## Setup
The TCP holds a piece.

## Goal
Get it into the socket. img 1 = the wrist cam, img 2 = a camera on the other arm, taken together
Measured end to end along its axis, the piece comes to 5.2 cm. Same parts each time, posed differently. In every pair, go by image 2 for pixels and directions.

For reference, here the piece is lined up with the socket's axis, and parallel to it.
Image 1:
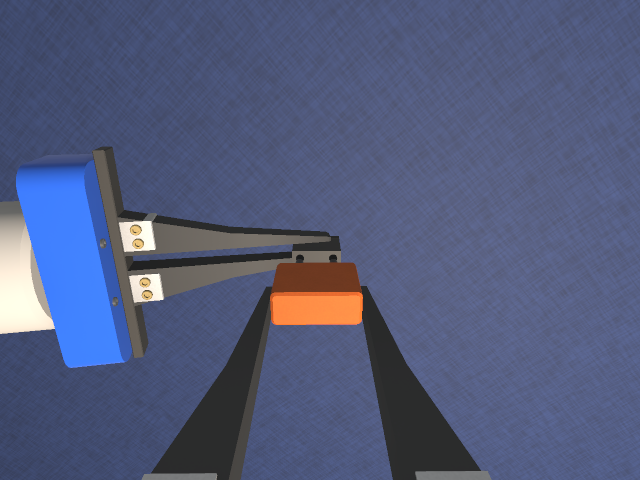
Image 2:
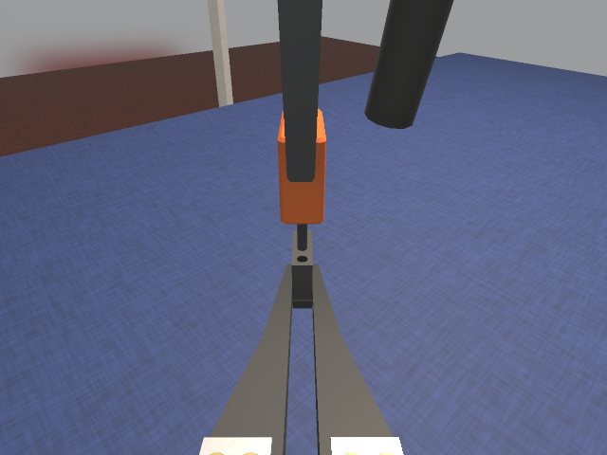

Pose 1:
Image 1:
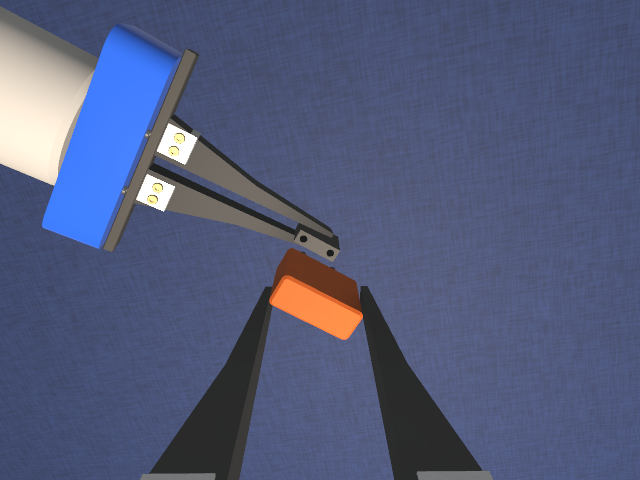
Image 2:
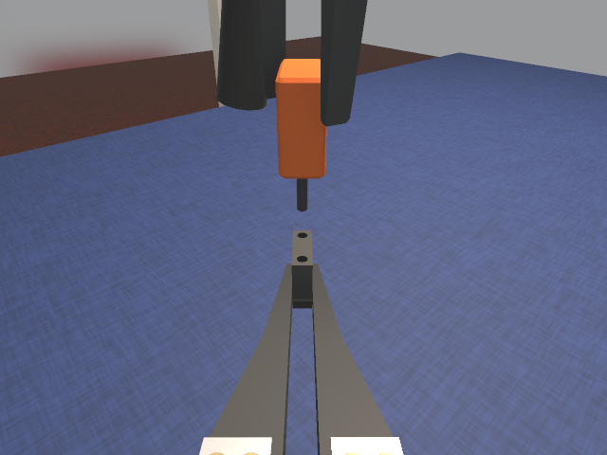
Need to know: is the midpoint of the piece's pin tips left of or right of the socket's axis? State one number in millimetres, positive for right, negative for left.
0
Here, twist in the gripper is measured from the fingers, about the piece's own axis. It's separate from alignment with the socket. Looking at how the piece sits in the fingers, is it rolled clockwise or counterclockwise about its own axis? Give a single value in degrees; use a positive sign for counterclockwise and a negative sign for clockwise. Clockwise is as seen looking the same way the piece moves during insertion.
-30
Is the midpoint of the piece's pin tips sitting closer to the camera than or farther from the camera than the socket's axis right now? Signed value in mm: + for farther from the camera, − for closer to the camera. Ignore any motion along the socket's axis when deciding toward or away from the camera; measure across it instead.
0
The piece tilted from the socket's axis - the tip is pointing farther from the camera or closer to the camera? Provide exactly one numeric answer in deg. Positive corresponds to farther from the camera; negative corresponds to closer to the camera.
0
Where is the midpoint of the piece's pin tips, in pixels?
(302, 198)
